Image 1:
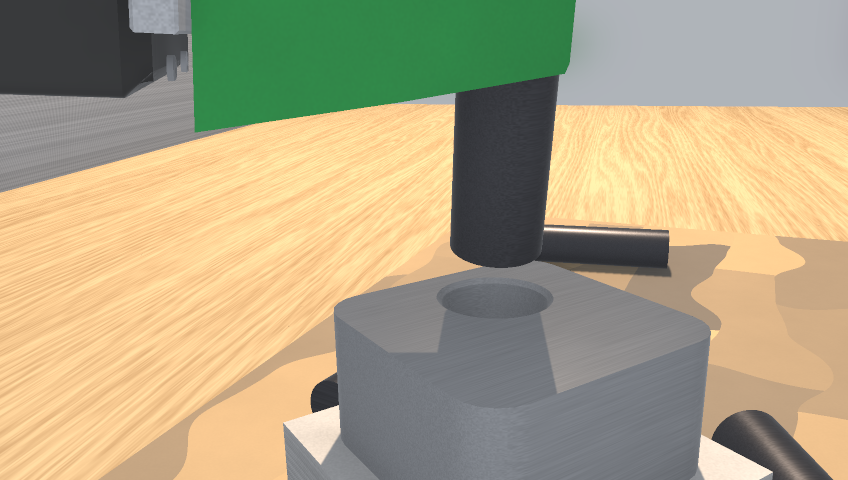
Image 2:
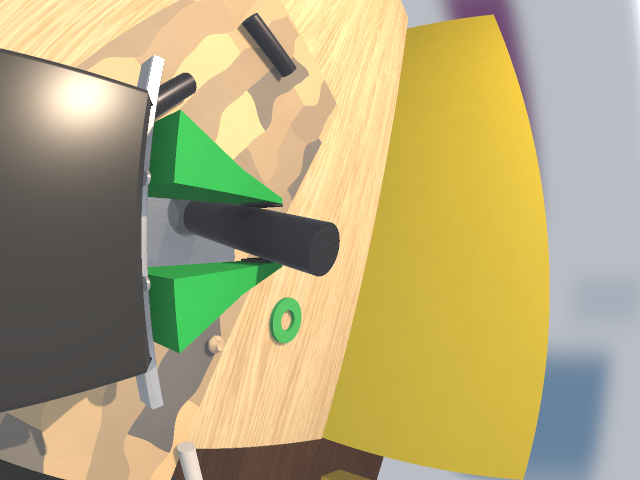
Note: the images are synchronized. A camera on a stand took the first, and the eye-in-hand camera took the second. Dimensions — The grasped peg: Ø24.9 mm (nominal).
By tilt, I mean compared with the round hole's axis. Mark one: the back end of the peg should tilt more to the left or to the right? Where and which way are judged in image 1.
left

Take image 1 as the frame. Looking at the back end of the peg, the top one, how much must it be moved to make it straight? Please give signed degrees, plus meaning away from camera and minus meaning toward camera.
+11°

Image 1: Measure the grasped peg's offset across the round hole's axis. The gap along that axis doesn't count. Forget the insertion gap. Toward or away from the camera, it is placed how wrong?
Too much toward the camera

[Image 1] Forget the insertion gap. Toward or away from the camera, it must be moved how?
Away from the camera
